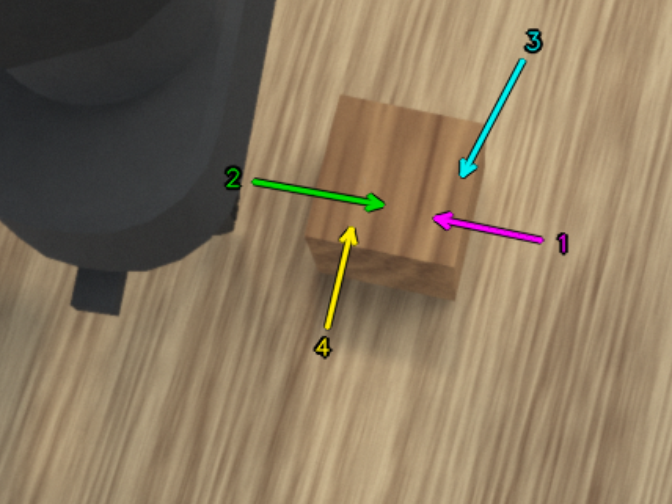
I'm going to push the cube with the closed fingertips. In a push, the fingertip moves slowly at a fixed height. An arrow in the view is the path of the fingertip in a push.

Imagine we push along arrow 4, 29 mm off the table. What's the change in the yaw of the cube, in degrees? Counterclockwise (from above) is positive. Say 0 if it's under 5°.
-14
